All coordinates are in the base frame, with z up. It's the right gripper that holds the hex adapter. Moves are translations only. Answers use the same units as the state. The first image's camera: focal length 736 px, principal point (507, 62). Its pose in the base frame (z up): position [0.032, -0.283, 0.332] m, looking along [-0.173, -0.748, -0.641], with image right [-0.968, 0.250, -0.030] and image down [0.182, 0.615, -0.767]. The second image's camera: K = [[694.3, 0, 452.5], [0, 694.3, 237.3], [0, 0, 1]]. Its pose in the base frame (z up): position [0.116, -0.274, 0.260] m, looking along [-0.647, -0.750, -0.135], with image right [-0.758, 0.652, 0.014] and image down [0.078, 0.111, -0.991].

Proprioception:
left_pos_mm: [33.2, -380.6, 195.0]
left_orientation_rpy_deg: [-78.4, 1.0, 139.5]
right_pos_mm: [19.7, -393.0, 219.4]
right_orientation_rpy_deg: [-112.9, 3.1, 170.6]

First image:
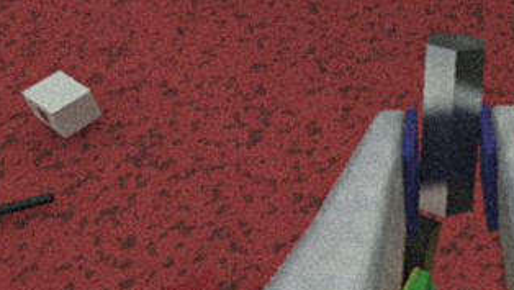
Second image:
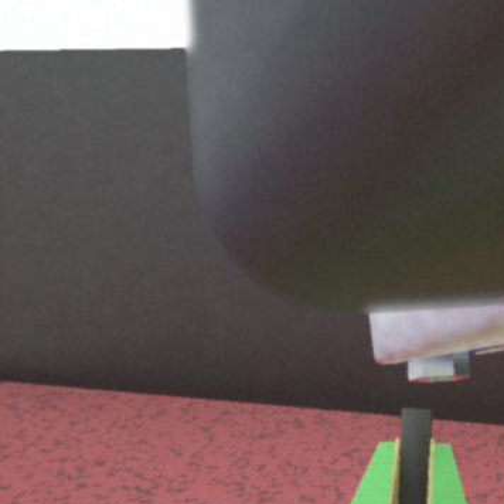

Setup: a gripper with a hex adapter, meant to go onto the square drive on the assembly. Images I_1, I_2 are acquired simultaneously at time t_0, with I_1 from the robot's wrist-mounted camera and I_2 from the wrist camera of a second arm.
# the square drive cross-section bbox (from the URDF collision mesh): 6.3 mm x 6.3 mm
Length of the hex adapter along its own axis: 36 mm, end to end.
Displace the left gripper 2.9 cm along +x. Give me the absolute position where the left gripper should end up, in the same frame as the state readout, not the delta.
[62.2, -380.6, 195.0]
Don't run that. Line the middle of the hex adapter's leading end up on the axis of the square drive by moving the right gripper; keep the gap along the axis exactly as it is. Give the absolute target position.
[22.9, -396.1, 219.3]
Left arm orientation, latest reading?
[-78.4, 1.0, 139.5]
